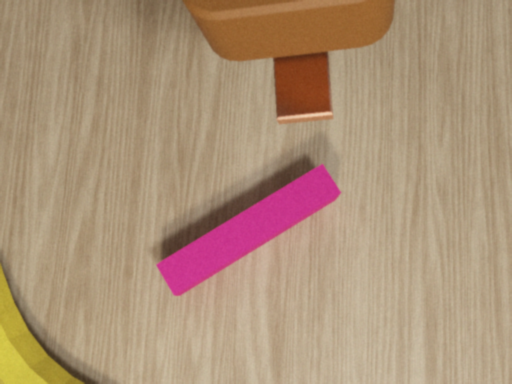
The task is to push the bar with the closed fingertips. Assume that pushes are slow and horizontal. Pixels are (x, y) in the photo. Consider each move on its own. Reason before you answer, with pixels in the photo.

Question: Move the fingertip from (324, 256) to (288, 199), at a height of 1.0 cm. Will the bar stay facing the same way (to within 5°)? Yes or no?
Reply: Center of mass: (249, 231)
Looking along the push, its line passes 3.2 cm right of the center of mass.
Pushing on the right turns it counterclockwise.
Answer: No

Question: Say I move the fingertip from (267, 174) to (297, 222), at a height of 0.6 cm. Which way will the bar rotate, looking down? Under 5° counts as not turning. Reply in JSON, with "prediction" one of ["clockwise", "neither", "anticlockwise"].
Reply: Center of mass: (249, 231)
Looking along the push, its line passes 3.0 cm left of the center of mass.
Pushing on the left turns it clockwise.
Answer: {"prediction": "clockwise"}

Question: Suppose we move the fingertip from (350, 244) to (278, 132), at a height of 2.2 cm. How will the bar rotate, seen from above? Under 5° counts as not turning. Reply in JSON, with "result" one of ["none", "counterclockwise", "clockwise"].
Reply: Center of mass: (249, 231)
Looking along the push, its line passes 4.9 cm right of the center of mass.
Pushing on the right turns it counterclockwise.
Answer: {"result": "counterclockwise"}

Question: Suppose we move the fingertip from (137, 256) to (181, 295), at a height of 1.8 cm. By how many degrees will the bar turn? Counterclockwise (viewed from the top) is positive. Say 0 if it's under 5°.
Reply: Center of mass: (249, 231)
Looking along the push, its line passes 5.9 cm right of the center of mass.
Pushing on the right turns it counterclockwise.
Answer: 16

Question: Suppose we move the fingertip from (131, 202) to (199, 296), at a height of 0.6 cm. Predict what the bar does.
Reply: Center of mass: (249, 231)
Looking along the push, its line passes 5.0 cm right of the center of mass.
Pushing on the right turns it counterclockwise.
Answer: It slides, and turns counterclockwise by about 25° (seen from above).

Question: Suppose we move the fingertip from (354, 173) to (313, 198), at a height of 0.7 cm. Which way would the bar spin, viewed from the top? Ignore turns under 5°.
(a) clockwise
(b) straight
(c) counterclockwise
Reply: Center of mass: (249, 231)
Looking along the push, its line passes 0.3 cm left of the center of mass.
That leaves almost no lever to turn it.
Answer: b
